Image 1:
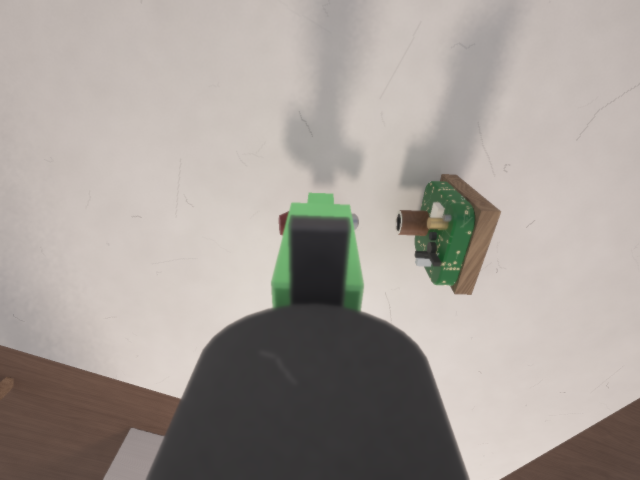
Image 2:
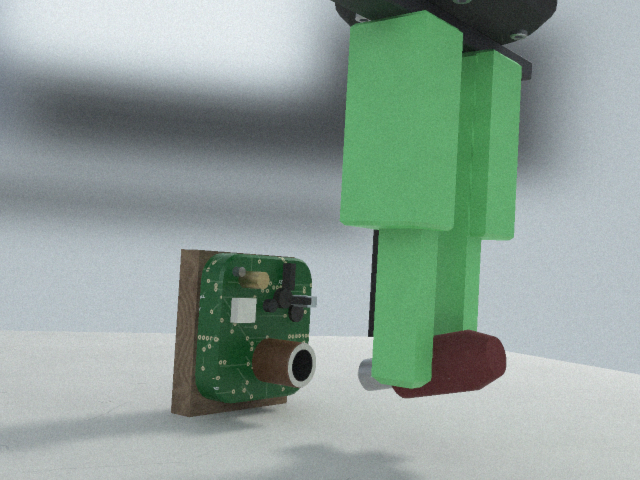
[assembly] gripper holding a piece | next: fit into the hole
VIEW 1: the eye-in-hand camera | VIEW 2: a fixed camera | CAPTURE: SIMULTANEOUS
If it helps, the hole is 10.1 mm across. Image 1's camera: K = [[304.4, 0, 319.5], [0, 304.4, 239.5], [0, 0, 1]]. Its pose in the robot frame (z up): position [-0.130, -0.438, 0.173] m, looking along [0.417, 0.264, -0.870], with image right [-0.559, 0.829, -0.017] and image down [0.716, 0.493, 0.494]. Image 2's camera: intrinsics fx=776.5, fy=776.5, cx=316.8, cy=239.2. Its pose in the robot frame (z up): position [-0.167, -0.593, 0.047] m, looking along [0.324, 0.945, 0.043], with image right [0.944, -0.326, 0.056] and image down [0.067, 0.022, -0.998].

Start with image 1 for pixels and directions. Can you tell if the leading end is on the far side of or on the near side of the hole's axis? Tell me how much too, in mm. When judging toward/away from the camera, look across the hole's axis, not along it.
0.5 mm to the far side
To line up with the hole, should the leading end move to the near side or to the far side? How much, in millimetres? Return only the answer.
0.5 mm to the near side
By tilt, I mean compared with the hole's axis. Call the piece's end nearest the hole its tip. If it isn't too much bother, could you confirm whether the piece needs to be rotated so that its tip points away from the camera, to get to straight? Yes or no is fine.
No
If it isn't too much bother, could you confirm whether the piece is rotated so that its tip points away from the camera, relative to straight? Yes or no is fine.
Yes
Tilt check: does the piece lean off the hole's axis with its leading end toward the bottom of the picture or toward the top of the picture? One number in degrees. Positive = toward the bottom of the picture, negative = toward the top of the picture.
-4
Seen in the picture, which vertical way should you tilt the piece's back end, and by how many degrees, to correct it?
Up, 4°
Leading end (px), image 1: [356, 221]
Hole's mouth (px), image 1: [398, 222]
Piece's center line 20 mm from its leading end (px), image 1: [322, 223]
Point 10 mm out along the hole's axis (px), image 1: [380, 221]
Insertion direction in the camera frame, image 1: [1.00, 0.04, 0.00]
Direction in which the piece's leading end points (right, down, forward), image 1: [0.97, -0.06, 0.22]
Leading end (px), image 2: [364, 375]
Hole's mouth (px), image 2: [302, 365]
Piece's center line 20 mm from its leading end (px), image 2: [421, 367]
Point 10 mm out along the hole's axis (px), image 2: [327, 369]
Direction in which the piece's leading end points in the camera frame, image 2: [-0.75, 0.22, 0.62]
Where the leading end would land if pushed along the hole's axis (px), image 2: [303, 366]
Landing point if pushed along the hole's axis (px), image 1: [398, 223]
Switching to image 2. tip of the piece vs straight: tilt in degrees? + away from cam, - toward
+4°
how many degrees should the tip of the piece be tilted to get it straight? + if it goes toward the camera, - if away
+4°
